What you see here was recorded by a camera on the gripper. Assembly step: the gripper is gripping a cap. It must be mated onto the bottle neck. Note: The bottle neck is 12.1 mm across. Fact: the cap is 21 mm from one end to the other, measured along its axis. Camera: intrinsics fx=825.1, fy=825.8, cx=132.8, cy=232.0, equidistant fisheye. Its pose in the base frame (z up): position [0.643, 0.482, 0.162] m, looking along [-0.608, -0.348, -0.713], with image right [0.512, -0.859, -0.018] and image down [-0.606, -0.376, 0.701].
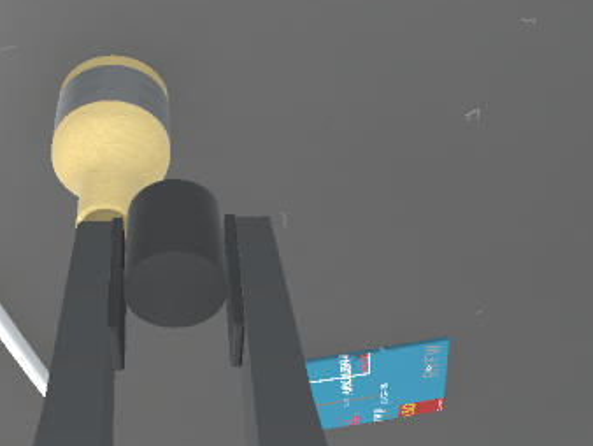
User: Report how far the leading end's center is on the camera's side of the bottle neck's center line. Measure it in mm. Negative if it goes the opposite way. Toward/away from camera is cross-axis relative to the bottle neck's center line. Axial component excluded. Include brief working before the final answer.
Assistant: Leading end at (174, 216), bottle neck at (106, 226)
Gap along the axis ≈ 1.9 mm
Pushed straight on, it lands at (174, 209)
Its miss has a component of 18.1 px closer to the camera
Scale that way ≈ 3.67 px/mm
Offset = 18.1 / 3.67 = 4.9 mm
=> 4.9
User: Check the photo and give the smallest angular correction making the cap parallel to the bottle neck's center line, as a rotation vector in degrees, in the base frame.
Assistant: [3, -4, 0]
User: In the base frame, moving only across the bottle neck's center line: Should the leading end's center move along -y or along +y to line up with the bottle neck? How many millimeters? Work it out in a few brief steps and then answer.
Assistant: Move right ≈ -13.4 mm, along [0.51, -0.86, 0.00]
Move farther from the camera ≈ 4.9 mm, along [-0.86, -0.51, 0.00]
y: -13.4 × -0.86 + 4.9 × -0.51 = 9.0 mm
=> 9.0 mm +y
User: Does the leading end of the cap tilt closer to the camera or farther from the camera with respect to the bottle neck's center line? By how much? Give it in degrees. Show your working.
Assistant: Leading end at (174, 216)
20 mm back along its center line: (175, 286)
If it were straight, that would be at (176, 294)
The difference has a component of 7.0 px closer to the camera
At about 3.76 px/mm, that's 7.0 / 3.76 = 1.9 mm
Its back end leans asin(1.9 / 20) = 5° that way, so its leading end points farther from the camera
=> 5° farther
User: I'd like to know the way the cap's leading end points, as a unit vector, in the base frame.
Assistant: [-0.07, -0.06, -1.00]
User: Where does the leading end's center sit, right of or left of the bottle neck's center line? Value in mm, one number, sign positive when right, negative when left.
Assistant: 13.4
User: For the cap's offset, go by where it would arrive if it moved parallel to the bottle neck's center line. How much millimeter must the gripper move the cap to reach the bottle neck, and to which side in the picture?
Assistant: 13.4 mm to the left
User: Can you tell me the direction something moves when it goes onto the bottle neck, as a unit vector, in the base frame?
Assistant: [0.00, 0.00, -1.00]
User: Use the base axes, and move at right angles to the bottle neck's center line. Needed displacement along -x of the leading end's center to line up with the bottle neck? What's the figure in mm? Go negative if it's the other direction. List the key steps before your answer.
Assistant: Move right ≈ -13.4 mm, along [0.51, -0.86, 0.00]
Move farther from the camera ≈ 4.9 mm, along [-0.86, -0.51, 0.00]
x: -13.4 × 0.51 + 4.9 × -0.86 = -11.0 mm
=> 11.0
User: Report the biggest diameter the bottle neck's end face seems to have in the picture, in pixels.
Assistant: 60
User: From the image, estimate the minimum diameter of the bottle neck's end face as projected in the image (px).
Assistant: 43
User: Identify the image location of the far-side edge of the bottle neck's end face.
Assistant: (106, 247)
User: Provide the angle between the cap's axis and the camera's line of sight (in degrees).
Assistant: 38
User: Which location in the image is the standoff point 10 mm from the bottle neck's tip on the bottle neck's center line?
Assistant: (104, 263)
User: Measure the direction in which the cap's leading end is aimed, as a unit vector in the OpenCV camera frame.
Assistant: [0.03, -0.63, 0.78]
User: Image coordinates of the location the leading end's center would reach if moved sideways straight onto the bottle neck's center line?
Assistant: (105, 233)
